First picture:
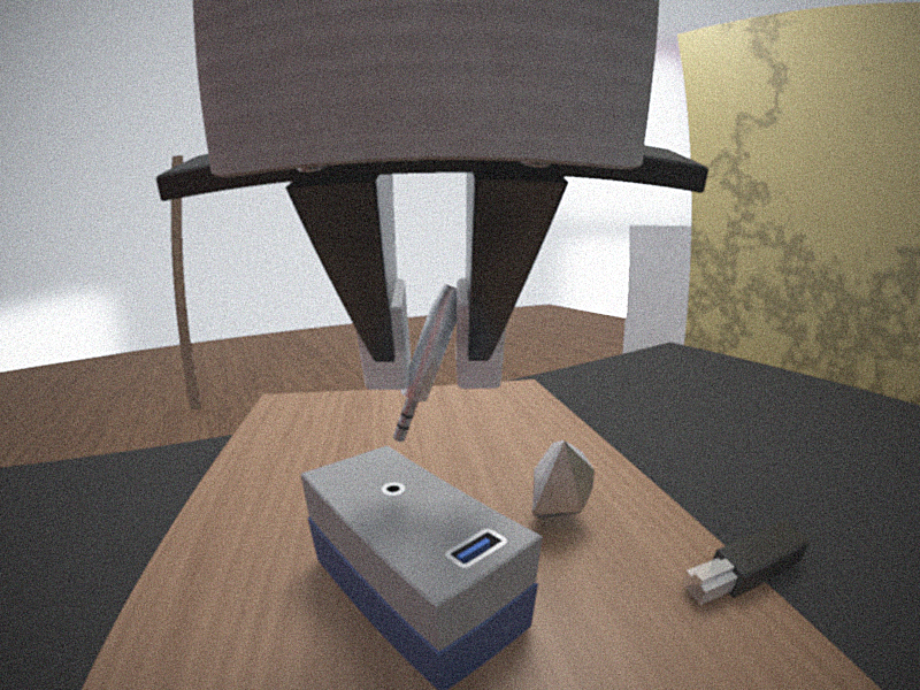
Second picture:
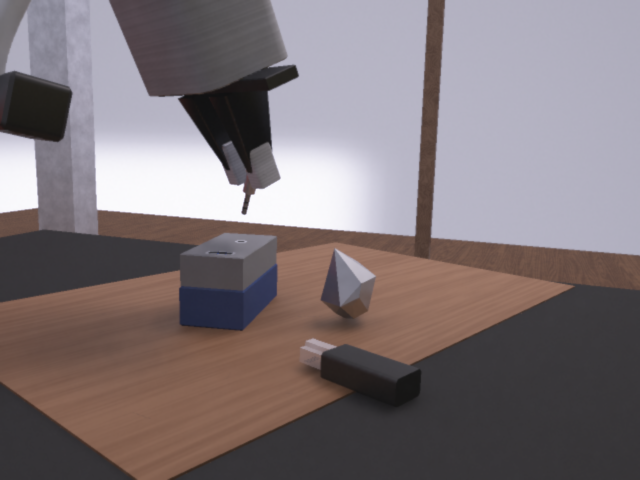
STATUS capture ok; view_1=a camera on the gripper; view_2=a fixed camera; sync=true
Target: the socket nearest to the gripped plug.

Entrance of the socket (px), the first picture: (393, 488)
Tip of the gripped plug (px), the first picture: (398, 439)
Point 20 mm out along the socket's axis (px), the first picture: (388, 427)
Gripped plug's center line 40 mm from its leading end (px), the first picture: (447, 303)
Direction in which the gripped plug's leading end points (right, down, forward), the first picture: [-0.35, 0.92, 0.19]
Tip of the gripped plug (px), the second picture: (243, 214)
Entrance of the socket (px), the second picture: (241, 241)
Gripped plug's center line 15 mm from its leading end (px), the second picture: (249, 190)
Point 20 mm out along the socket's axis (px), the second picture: (241, 207)
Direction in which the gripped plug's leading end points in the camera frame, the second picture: [-0.26, 0.87, 0.42]
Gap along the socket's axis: 16.3 mm
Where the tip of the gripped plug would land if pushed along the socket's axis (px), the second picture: (243, 242)
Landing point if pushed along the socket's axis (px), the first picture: (401, 488)
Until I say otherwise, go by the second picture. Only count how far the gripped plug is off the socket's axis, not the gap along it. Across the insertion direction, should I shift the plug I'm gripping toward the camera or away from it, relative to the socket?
I should shift it away from the camera.
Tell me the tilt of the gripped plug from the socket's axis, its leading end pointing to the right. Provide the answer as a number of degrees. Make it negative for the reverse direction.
-12
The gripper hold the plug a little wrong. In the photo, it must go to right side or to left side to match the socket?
Left side
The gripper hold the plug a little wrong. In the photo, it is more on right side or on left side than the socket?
Right side
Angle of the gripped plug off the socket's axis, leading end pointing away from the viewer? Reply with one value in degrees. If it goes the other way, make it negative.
17
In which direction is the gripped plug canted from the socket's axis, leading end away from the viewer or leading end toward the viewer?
Away
